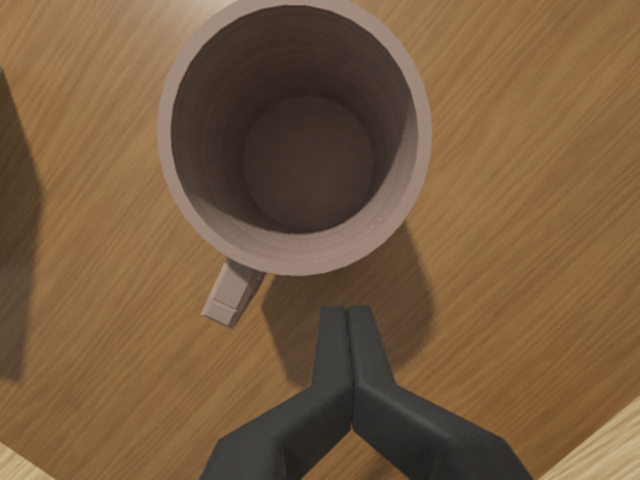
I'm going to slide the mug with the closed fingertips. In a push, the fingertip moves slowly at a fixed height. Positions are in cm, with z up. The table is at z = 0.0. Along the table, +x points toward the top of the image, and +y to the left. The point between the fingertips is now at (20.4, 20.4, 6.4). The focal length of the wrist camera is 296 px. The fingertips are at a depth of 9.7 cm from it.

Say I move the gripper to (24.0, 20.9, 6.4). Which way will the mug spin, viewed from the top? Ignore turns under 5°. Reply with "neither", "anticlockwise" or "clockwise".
anticlockwise

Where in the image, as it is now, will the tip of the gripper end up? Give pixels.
(329, 221)

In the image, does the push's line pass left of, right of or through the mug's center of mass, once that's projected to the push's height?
Right of it
